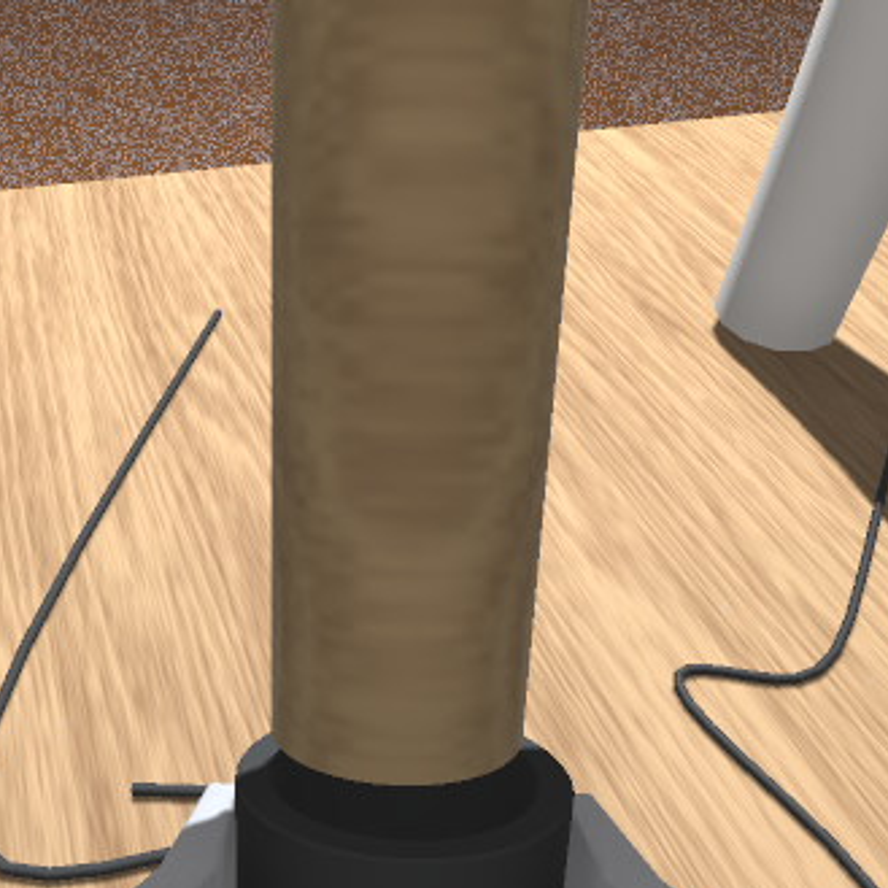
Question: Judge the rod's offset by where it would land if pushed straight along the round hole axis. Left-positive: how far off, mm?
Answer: 1.1 mm
